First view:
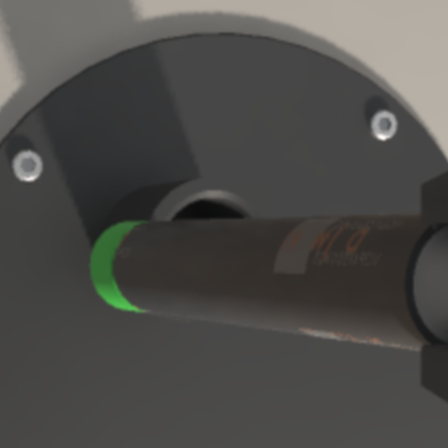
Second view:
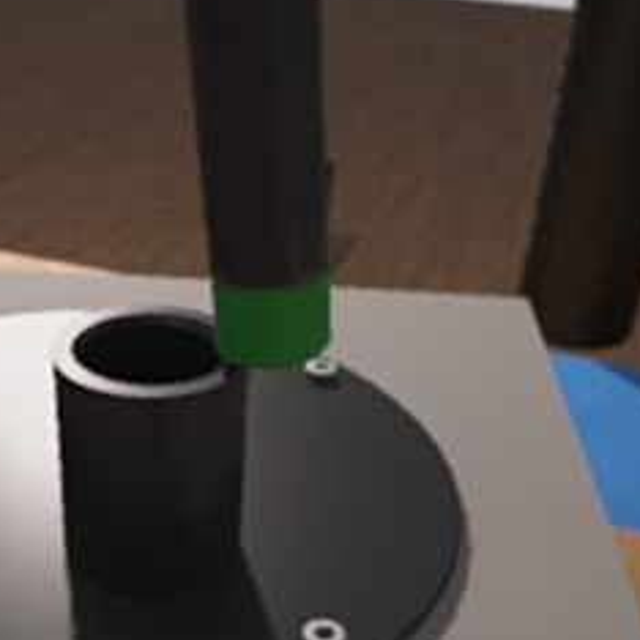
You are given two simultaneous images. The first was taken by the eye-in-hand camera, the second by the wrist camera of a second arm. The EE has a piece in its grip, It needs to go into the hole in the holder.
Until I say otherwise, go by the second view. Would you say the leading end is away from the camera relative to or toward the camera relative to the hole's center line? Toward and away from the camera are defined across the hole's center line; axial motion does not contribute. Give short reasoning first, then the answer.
The second view: leading end at x=274, y=346, hole at x=151, y=347
The first view: leading end at x=129, y=265, hole at x=214, y=251
Let g be the gap along the axis, d the offset away from the second view's camera, and s the offset to the right in the second view
s ≈ 18.6 mm
In the second view it looks 0.2 mm out along the axis: 0.89 g + 0.45 d - 0.03 s = 0.2
In the first view it looks 3.2 mm across the axis (down is positive): 0.98 d + 0.21 s = 3.2
Solving: g = 1.2 mm, d = -0.7 mm
Answer: toward
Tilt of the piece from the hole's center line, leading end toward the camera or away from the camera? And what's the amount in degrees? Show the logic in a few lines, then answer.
If it were straight, the piece would be seen about 64° from end-on
It's seen about 65° from end-on
Its back end leans 65 - 64 = 1° away from the camera, so its leading end points toward the camera
Answer: toward, 1°
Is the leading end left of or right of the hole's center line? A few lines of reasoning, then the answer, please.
Leading end at x=274, y=346, hole at x=151, y=347
Gap along the axis ≈ 1.1 mm
Pushed straight in, it lands at x=273, y=353
Its miss has a component of 122.6 px right
Scale that way ≈ 6.61 px/mm
Offset = 122.6 / 6.61 = 18.5 mm
Answer: right
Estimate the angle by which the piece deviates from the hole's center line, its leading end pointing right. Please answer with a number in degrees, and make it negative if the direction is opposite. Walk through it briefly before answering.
Leading end at x=274, y=346
30 mm back along its center line: x=260, y=142
If it were straight, that would be at x=288, y=143
The difference has a component of 27.0 px left
At about 7.42 px/mm, that's 27.0 / 7.42 = 3.6 mm
Its back end leans asin(3.6 / 30) = 7° that way, so its leading end points right
Answer: 7
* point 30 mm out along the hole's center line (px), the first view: x=271, y=252
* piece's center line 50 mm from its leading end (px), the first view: x=249, y=272
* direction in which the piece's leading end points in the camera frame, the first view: [-0.35, 0.00, 0.94]
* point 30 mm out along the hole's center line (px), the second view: x=150, y=145
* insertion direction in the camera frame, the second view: [-0.03, 0.79, 0.61]
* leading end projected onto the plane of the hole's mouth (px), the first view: x=127, y=265
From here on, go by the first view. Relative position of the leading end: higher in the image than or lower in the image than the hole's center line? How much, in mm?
lower, 3.6 mm
